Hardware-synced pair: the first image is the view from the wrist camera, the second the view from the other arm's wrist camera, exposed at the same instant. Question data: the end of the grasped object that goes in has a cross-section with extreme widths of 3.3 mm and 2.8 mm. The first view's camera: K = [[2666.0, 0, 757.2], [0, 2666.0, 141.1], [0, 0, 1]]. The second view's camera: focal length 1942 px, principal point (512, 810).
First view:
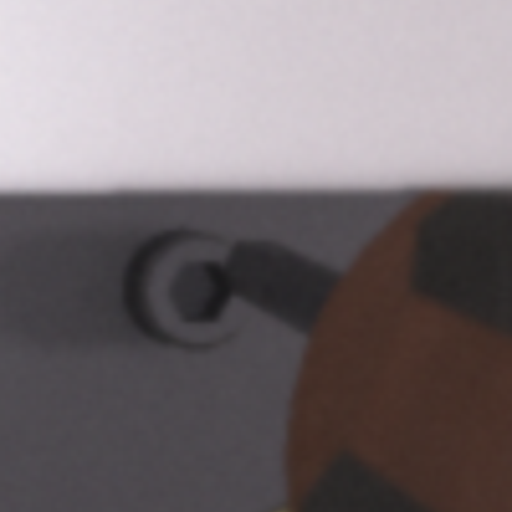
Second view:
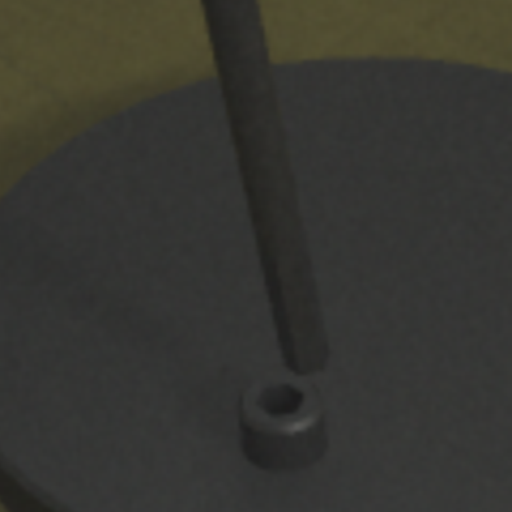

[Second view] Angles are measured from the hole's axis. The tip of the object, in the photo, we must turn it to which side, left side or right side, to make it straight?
left
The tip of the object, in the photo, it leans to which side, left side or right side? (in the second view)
right
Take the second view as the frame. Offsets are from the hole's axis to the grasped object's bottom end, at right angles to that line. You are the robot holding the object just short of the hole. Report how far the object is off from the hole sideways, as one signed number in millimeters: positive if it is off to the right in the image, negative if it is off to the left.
+2.1 mm
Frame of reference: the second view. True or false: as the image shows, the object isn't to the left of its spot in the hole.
True
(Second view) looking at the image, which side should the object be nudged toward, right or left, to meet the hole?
left
